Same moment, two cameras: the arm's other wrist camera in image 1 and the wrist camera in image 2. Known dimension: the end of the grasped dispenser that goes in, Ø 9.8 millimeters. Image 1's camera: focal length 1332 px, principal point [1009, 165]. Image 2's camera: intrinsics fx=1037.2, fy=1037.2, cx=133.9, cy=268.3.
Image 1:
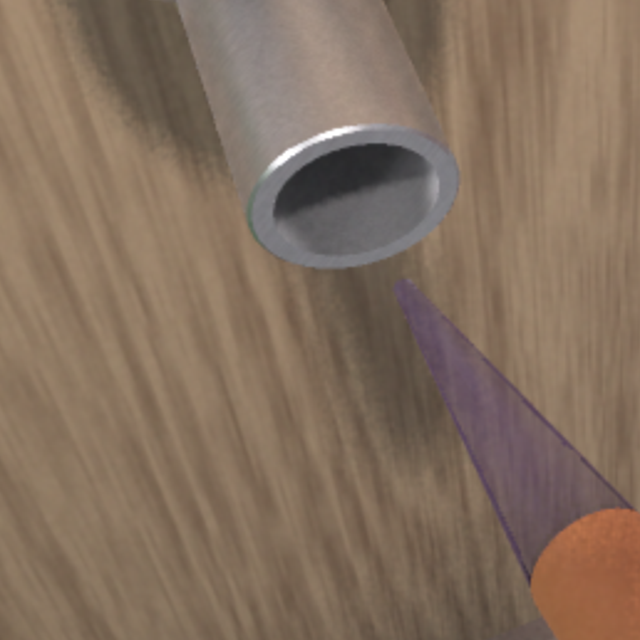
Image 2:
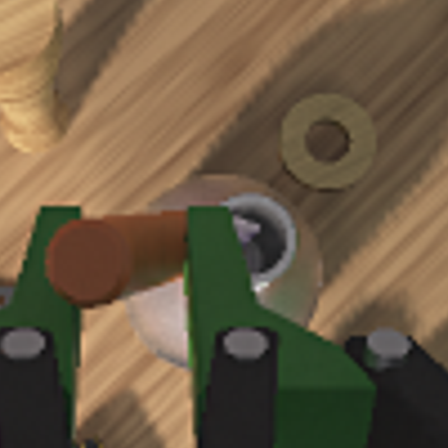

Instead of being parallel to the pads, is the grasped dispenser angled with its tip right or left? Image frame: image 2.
Right

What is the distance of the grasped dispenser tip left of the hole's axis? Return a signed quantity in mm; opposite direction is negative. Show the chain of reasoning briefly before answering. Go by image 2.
Tip at [255, 228], hole at [251, 239]
Gap along the axis ≈ 13.5 mm
Pushed straight in, it lands at [248, 236]
Its miss has a component of 2.9 px left
Scale that way ≈ 4.39 px/mm
Offset = 2.9 / 4.39 = 0.7 mm
Final answer: 0.7

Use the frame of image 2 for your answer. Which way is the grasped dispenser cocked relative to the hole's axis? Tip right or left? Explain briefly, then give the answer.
Tip at [255, 228]
50 mm back along its center line: [205, 238]
If it were straight, that would be at [289, 186]
The difference has a component of 83.0 px left
At about 5.97 px/mm, that's 83.0 / 5.97 = 13.9 mm
Its back end leans asin(13.9 / 50) = 16° that way, so its tip points right
Final answer: Right

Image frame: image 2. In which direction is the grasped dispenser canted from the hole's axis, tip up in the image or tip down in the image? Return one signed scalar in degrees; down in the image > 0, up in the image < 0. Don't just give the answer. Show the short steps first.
Tip at [255, 228]
50 mm back along its center line: [205, 238]
If it were straight, that would be at [289, 186]
The difference has a component of 49.8 px down in the image
At about 5.91 px/mm, that's 49.8 / 5.91 = 8.4 mm
Its back end leans asin(8.4 / 50) = 10° that way, so its tip points up in the image
Final answer: -10

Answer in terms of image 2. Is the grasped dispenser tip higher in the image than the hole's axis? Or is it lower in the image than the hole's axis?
Higher

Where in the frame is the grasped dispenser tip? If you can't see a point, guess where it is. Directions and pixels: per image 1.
[403, 287]

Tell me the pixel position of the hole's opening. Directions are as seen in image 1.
[358, 201]

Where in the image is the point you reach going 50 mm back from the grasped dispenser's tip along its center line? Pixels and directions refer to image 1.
[603, 576]

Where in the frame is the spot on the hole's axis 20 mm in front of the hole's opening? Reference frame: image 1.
[411, 336]

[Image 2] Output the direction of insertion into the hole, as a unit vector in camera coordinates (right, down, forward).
[0.00, 0.10, 0.99]

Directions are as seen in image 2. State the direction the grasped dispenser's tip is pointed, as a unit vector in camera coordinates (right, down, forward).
[0.28, -0.07, 0.96]

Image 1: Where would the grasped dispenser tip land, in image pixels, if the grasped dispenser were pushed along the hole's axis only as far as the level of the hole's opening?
[368, 198]
